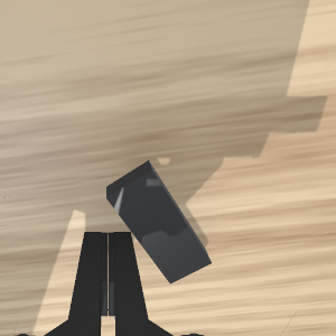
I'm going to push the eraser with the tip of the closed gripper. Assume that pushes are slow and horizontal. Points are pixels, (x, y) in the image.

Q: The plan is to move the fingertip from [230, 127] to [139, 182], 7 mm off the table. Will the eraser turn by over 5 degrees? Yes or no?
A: Yes
